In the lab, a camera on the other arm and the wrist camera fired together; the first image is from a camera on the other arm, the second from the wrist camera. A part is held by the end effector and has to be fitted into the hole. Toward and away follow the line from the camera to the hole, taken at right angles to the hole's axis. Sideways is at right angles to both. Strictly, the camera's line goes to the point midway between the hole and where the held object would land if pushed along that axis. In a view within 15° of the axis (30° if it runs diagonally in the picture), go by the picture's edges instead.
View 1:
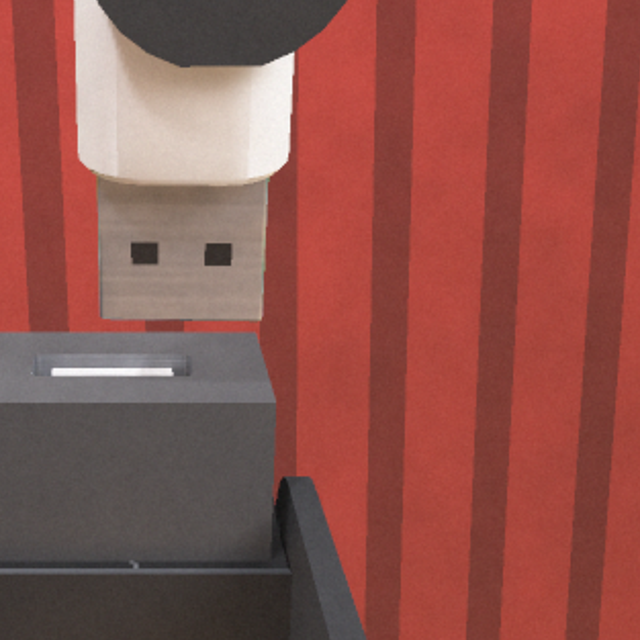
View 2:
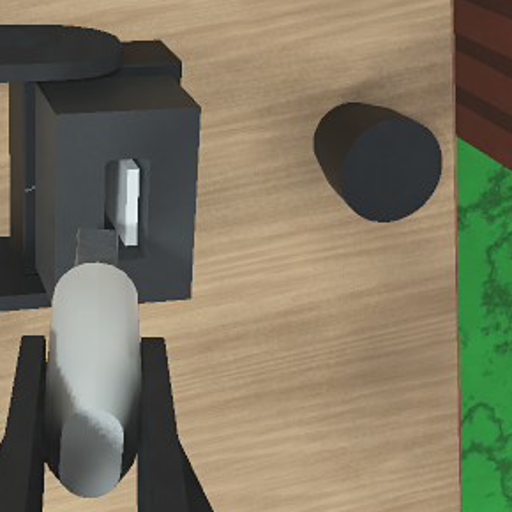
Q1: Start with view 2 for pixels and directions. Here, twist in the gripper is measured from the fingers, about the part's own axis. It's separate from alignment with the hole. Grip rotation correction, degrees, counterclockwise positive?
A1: +3°
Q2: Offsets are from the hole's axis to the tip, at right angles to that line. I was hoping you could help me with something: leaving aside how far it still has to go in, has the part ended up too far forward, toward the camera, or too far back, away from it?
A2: back
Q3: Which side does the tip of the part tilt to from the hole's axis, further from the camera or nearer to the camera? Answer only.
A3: further
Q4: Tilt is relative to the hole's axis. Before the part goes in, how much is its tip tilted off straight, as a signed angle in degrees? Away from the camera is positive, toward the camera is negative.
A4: +7°
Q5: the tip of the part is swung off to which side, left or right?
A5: right
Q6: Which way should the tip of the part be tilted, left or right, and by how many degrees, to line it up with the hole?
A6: Left, 11 degrees
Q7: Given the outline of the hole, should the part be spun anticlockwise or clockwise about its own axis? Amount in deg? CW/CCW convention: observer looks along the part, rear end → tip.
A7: anticlockwise, 3 degrees
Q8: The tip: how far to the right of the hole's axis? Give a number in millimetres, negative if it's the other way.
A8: -7.0
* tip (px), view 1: [180, 307]
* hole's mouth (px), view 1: [112, 365]
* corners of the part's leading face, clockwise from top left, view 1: [102, 291], [259, 293], [262, 323], [99, 321]
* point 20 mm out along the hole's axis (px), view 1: [112, 114]
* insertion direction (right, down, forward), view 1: [0.00, 0.95, 0.31]
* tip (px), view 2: [94, 277]
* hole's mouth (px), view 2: [126, 211]
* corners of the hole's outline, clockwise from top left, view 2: [105, 160], [150, 158], [146, 259], [103, 262]
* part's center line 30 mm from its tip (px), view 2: [91, 413]
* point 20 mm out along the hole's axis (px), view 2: [172, 283]
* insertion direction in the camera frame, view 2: [-0.23, -0.40, 0.89]
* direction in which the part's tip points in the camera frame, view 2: [0.00, -0.39, 0.92]
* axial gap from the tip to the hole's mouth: 6.4 mm
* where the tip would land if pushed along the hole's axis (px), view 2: [82, 254]
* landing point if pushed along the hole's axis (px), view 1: [179, 387]
